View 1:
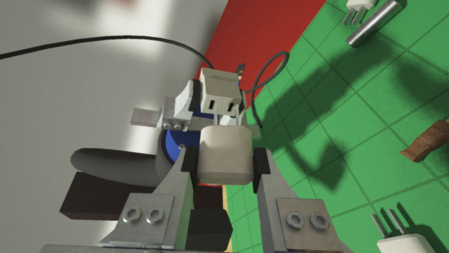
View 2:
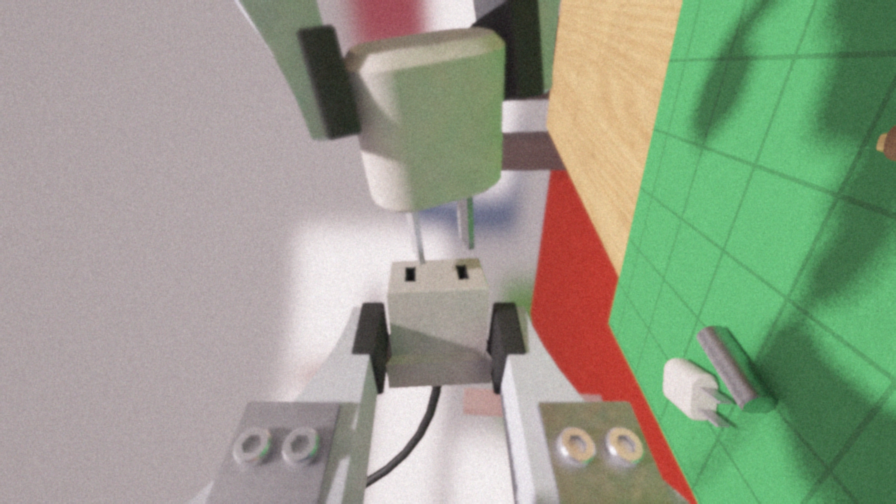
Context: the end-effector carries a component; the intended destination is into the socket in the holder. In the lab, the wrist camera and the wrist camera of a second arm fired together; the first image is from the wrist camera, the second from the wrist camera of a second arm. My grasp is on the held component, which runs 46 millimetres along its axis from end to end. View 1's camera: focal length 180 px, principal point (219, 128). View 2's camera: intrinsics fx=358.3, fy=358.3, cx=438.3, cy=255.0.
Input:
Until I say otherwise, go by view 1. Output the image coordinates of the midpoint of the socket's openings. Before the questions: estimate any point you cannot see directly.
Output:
(221, 106)
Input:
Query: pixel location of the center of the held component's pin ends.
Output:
(226, 107)
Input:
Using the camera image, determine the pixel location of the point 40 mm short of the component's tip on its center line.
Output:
(225, 170)
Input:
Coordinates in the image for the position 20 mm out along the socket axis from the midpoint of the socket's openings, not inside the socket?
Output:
(225, 129)
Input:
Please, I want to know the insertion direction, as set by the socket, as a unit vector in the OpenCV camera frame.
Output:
[-0.11, -0.74, 0.67]
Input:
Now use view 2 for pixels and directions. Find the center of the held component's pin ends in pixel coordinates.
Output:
(443, 250)
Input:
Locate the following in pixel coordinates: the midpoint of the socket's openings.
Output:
(436, 273)
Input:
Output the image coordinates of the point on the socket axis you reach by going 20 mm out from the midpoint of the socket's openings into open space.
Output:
(434, 193)
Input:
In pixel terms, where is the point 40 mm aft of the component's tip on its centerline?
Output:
(425, 76)
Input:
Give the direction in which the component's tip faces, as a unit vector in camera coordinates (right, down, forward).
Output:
[0.09, 0.77, 0.64]
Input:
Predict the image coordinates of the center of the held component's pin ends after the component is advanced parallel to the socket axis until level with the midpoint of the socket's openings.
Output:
(443, 266)
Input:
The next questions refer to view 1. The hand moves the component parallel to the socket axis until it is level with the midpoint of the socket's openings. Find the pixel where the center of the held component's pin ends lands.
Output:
(225, 102)
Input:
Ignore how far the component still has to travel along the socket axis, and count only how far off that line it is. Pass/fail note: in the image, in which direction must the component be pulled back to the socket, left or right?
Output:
Left
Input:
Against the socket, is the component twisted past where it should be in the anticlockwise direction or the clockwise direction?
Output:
anticlockwise
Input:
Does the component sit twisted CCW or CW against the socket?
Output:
It sits twisted 16° CCW.
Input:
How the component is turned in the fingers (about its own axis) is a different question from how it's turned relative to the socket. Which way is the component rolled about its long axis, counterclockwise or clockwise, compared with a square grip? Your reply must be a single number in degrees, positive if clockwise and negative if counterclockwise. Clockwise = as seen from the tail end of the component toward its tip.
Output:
0
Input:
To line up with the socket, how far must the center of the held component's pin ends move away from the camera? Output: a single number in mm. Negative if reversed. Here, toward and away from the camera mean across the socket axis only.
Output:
2
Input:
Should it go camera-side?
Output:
No.
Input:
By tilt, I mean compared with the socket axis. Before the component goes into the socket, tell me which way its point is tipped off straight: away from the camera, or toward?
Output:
Toward
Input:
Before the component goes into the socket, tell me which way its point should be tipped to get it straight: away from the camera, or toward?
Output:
Away
